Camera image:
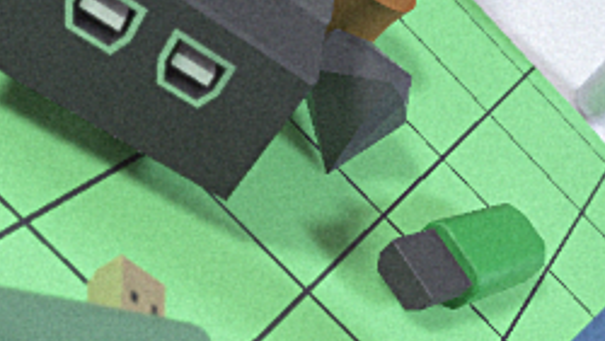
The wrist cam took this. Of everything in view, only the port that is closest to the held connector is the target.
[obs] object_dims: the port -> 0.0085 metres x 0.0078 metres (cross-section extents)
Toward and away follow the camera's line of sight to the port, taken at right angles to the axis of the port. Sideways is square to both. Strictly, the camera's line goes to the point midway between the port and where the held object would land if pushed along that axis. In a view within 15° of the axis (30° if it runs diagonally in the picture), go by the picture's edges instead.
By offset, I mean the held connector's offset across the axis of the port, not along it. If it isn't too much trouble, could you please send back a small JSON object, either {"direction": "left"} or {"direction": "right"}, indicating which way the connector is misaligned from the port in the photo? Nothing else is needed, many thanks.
{"direction": "left"}
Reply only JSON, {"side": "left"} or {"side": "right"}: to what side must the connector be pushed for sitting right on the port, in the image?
{"side": "right"}
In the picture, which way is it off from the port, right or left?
left
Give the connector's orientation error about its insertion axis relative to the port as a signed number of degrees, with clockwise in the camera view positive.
21.8°
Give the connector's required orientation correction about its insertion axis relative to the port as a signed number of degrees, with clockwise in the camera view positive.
-21.8°
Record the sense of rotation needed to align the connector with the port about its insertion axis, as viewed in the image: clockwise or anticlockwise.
anticlockwise
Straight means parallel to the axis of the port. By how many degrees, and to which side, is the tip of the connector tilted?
12.5° to the left
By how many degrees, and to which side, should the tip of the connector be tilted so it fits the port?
12.5° to the right
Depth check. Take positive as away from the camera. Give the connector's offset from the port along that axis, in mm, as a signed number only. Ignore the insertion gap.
+3.4
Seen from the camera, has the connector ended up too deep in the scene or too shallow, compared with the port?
Too deep
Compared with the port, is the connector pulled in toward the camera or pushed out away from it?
Pushed out
